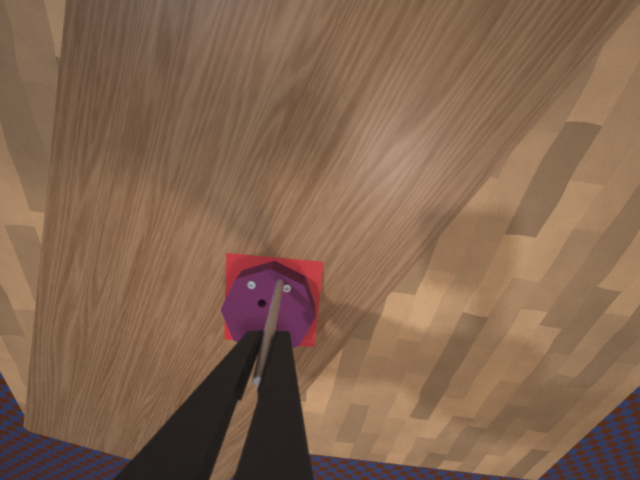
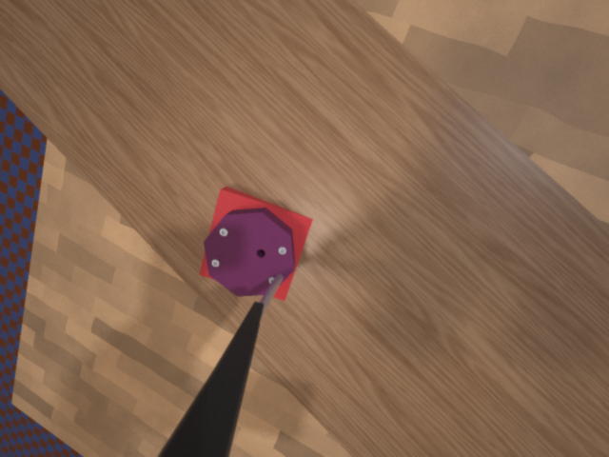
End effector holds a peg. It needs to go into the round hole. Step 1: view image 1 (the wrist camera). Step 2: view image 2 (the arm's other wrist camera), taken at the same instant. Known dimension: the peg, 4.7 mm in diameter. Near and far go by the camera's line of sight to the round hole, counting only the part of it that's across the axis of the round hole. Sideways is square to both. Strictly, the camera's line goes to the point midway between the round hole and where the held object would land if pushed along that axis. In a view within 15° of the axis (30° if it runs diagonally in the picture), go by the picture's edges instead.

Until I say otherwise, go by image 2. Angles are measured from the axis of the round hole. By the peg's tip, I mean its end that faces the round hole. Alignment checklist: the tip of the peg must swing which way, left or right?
left
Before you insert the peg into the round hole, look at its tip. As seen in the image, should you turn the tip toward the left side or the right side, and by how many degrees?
The left side, 7.1 degrees
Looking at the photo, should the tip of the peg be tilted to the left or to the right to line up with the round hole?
To the left.
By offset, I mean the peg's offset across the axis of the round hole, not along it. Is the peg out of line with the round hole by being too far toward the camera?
No
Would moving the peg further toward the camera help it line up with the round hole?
Yes
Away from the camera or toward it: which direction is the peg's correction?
Toward the camera.
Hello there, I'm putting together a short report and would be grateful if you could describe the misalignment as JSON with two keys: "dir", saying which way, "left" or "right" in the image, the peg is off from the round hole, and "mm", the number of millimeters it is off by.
{"dir": "right", "mm": 15}
